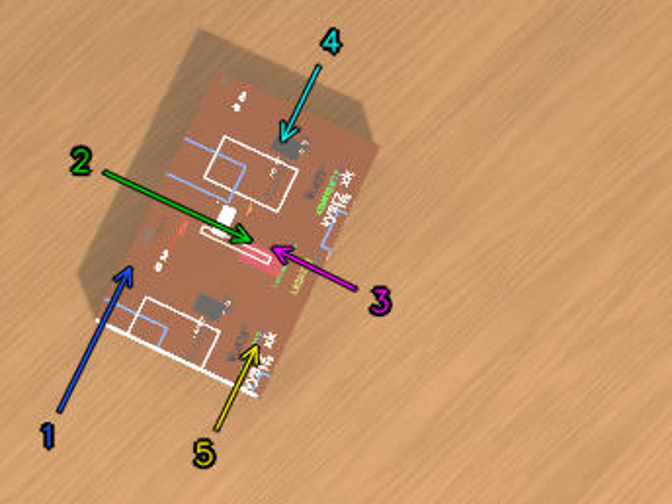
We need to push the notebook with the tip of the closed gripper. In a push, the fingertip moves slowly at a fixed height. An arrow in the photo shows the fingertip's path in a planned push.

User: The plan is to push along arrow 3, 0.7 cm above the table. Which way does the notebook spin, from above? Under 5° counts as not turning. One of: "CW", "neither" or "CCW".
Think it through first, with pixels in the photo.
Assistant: The push goes from [355, 289] to [274, 248].
In the photo, it goes mostly left.
The center of mass is at [238, 233].
The push's line passes through the center of mass.
Pushing left, through the center of mass, slides it with almost no turn.
Answer: neither
